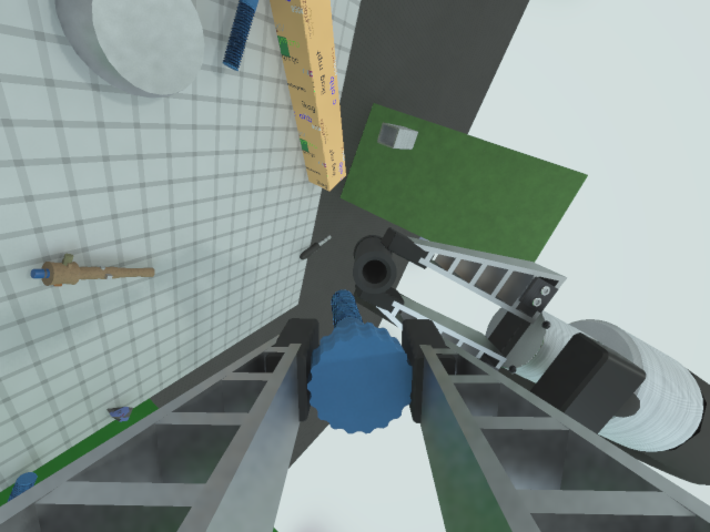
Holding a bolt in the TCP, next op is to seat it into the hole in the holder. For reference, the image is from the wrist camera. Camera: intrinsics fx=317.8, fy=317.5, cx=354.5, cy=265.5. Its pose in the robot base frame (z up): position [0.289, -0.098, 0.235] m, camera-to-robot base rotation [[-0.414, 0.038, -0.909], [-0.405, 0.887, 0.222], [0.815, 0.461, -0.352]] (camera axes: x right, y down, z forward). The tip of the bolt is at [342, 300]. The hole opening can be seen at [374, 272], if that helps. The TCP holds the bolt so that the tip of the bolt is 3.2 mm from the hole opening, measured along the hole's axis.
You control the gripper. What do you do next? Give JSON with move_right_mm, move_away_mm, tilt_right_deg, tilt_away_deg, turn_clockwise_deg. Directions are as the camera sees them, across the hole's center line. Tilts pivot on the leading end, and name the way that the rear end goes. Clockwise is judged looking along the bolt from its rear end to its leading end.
{"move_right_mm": 15.0, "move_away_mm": -14.8, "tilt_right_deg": -8, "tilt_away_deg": 3, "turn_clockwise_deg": 0}
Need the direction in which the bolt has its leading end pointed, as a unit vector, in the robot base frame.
[-0.85, 0.09, -0.51]
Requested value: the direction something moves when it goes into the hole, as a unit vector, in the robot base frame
[-0.91, 0.00, -0.42]
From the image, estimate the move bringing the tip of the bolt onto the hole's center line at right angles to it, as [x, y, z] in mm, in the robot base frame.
[-3.8, -19.0, 8.2]
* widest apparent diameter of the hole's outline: 25 px
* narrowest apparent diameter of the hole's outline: 24 px
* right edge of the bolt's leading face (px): [354, 300]
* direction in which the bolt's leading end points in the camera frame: [-0.10, -0.19, 0.98]
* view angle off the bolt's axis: 17°
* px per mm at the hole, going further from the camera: 1.9
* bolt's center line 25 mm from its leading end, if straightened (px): [338, 320]
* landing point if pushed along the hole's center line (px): [343, 298]
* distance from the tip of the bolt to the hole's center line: 21.0 mm
